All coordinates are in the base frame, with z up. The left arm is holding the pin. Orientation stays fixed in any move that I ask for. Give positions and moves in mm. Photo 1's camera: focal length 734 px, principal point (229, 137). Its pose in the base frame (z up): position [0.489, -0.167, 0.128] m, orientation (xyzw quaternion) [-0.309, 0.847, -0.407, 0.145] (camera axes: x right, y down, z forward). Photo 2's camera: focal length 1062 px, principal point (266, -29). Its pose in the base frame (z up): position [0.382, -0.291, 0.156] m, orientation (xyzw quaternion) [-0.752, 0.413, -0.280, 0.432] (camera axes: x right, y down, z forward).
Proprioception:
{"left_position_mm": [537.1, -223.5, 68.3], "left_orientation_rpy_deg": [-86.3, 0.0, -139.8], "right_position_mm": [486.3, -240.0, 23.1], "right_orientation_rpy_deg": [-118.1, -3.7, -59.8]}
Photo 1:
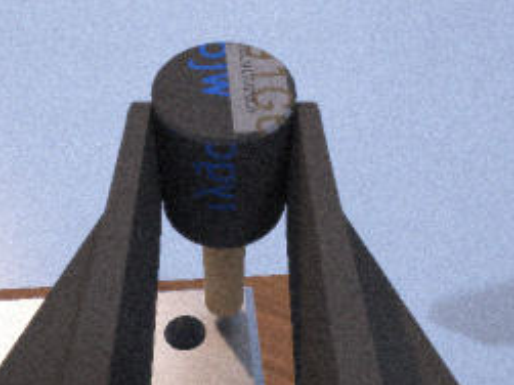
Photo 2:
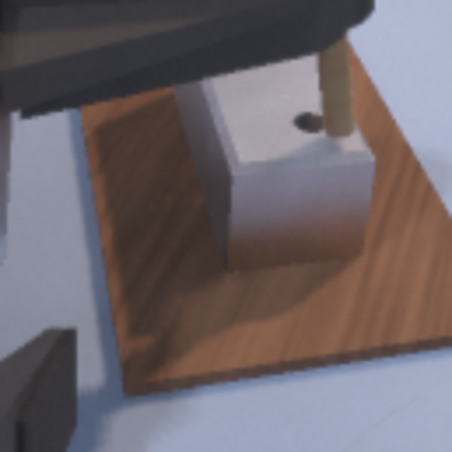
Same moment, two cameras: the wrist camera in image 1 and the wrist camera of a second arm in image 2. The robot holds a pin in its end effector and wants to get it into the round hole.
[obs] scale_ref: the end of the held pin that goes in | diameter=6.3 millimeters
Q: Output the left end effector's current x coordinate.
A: 537.1

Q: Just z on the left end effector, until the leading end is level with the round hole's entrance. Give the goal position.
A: [537.1, -223.5, 65.3]
